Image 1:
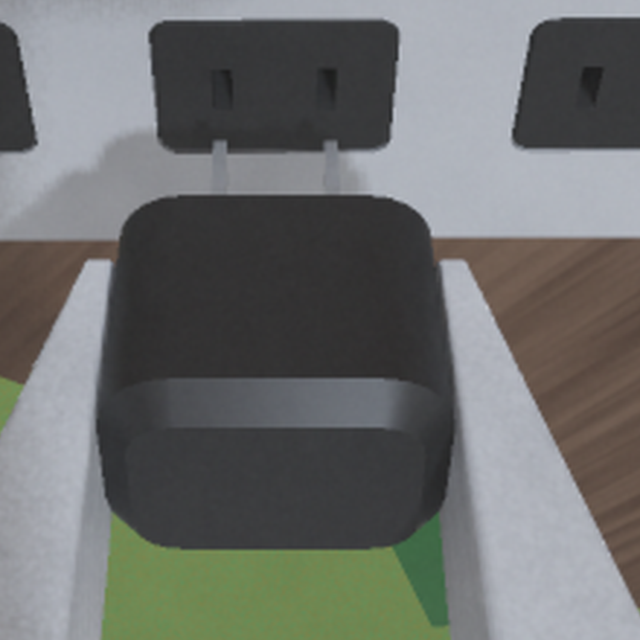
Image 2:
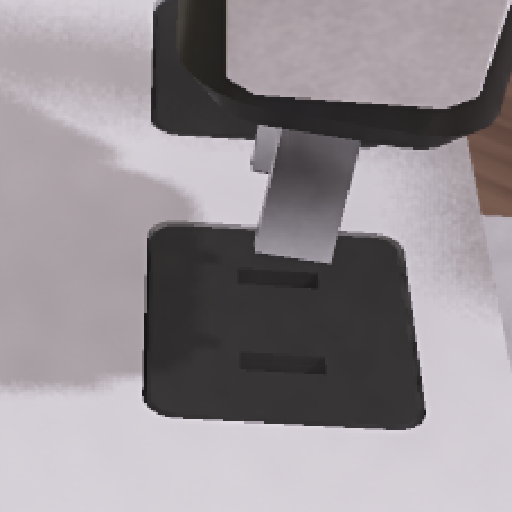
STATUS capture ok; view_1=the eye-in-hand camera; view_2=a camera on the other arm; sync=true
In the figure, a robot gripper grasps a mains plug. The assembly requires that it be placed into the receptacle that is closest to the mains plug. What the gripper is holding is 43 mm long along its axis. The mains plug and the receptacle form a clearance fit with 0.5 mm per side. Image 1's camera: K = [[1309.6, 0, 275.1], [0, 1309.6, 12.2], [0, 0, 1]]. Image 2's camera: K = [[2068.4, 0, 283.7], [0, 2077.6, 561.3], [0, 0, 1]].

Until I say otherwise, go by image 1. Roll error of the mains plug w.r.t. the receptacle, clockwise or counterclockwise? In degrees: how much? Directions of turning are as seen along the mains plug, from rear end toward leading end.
0.0°

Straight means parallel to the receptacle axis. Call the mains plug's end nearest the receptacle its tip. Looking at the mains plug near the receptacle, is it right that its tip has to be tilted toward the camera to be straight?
Yes

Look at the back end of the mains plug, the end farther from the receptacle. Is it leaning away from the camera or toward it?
Toward it
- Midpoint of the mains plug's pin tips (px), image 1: [275, 159]
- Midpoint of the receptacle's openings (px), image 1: [274, 89]
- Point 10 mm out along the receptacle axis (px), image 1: [274, 152]
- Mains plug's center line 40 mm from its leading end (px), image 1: [275, 462]
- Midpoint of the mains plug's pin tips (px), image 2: [288, 214]
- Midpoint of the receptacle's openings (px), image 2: [280, 319]
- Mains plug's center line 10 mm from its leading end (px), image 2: [313, 109]
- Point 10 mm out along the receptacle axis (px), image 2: [291, 221]
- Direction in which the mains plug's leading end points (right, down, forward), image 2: [-0.20, 0.74, 0.64]
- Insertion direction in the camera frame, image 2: [-0.10, 0.74, 0.66]
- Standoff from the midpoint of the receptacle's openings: 10.7 mm
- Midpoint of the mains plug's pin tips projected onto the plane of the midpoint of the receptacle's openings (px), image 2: [276, 320]
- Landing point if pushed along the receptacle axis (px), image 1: [275, 91]

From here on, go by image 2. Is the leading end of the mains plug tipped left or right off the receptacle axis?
Left

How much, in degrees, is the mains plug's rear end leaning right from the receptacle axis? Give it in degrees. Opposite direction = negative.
5.9
